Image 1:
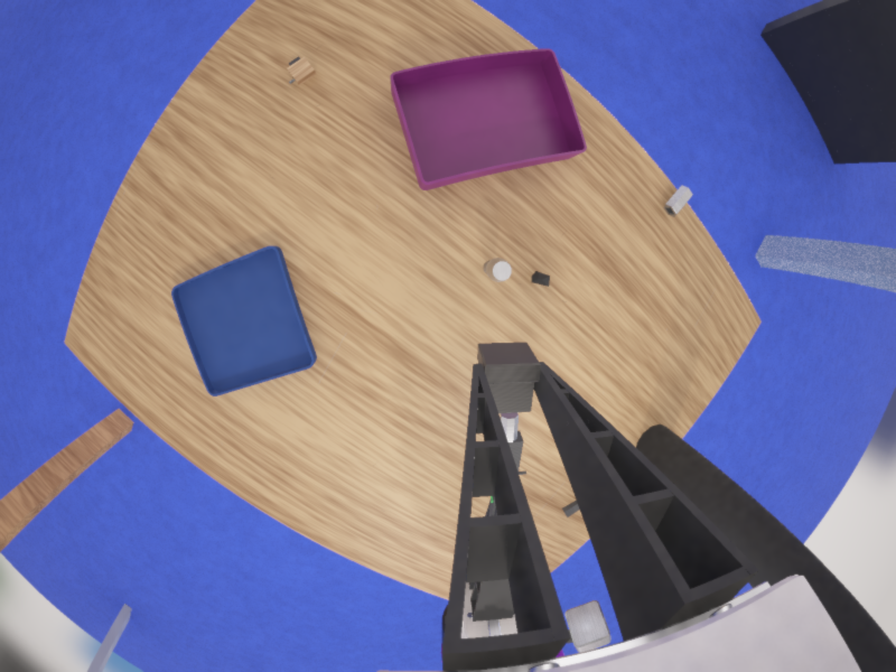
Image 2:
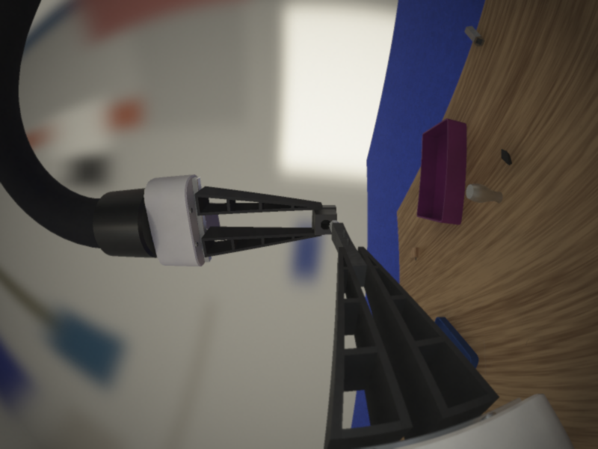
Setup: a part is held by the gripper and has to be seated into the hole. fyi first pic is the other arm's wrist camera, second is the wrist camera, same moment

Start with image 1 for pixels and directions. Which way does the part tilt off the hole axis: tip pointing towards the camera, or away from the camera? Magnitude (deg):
2° towards
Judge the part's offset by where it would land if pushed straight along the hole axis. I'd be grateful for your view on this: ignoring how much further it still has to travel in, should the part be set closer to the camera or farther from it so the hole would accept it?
closer
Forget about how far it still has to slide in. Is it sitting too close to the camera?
No
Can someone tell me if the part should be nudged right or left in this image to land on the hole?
It should be nudged left.
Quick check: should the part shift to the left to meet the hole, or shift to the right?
It should shift to the left.
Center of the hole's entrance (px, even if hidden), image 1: [504, 401]
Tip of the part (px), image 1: [509, 413]
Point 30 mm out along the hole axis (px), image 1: [499, 453]
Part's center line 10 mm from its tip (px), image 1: [508, 430]
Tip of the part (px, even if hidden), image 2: [334, 224]
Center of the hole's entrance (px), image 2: [325, 224]
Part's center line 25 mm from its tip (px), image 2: [339, 236]
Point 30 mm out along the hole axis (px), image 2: [330, 239]
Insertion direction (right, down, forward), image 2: [-0.01, -0.37, 0.93]
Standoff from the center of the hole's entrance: 10.8 mm
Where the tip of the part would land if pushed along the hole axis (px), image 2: [332, 220]
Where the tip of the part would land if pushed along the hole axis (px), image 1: [511, 394]
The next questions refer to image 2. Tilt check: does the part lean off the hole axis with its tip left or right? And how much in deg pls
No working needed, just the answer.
2° left
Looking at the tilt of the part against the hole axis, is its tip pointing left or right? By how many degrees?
2° left
